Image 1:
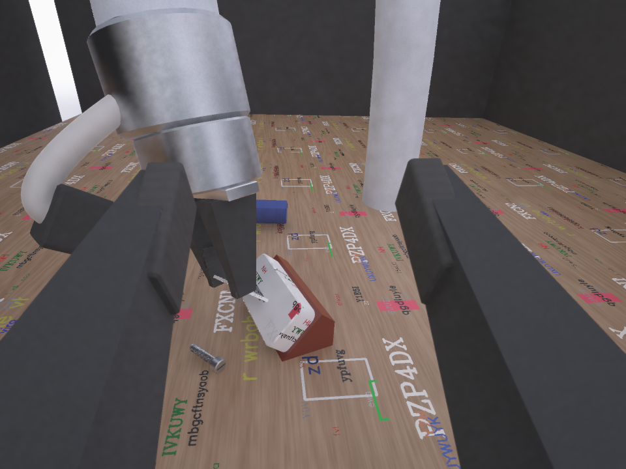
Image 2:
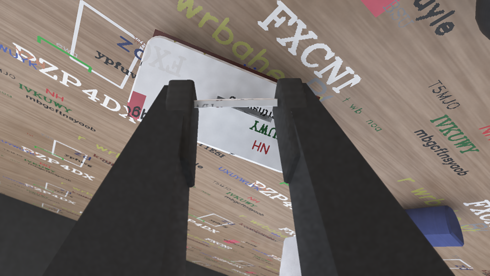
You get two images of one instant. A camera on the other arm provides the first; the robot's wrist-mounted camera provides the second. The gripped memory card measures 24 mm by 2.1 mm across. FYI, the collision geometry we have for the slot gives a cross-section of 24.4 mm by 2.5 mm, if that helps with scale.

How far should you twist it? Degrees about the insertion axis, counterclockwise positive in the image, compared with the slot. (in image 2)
-22
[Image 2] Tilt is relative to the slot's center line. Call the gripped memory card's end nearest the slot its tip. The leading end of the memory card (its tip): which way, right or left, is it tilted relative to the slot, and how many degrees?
Right, 4°
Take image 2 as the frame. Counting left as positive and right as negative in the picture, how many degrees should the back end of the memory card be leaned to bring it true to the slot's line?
-4°
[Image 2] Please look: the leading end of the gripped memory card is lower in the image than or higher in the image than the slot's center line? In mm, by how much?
3 mm higher
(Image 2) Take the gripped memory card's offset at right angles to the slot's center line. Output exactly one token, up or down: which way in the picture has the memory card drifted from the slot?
up
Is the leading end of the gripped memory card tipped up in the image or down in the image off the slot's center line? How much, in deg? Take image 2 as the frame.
1° down
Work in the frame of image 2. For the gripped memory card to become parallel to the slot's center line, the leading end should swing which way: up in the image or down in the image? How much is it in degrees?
1° up
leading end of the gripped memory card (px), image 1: (257, 296)
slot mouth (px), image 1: (259, 291)
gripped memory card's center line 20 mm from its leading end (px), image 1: (236, 286)
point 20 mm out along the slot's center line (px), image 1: (237, 280)
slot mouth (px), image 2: (244, 109)
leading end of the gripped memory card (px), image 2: (238, 101)
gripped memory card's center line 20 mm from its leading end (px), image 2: (236, 102)
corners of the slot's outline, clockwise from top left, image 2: (217, 95), (272, 117), (270, 122), (215, 101)
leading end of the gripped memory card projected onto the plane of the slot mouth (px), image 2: (238, 101)
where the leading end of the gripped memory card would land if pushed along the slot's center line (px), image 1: (258, 296)
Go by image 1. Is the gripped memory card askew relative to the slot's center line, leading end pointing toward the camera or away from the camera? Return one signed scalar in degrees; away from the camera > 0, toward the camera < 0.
4
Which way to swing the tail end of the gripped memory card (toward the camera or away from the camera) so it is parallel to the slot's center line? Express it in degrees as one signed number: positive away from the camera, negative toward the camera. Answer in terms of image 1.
4
